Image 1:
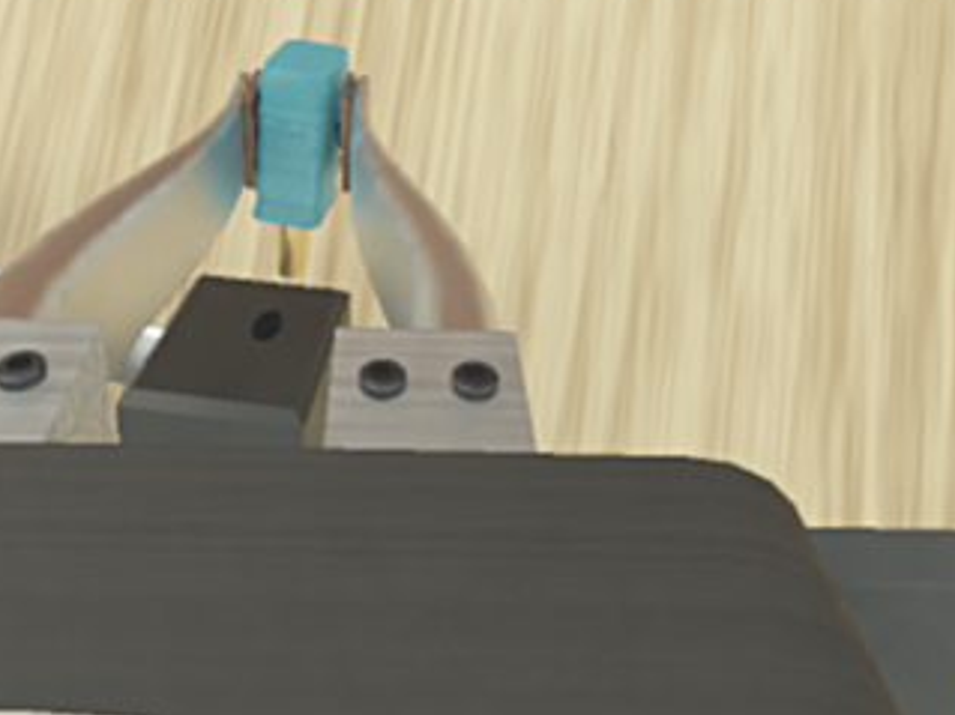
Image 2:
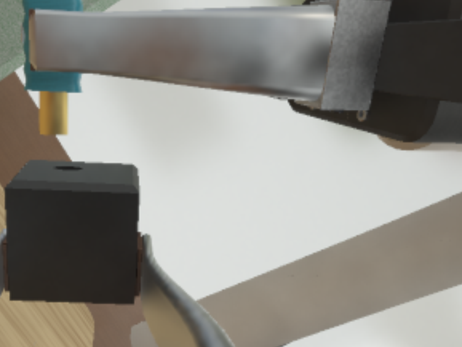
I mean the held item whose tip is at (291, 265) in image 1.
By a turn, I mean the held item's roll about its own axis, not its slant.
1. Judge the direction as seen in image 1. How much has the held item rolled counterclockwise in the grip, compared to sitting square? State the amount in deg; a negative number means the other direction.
-11

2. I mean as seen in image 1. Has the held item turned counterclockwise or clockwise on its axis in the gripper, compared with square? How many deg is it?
Clockwise, 11 degrees
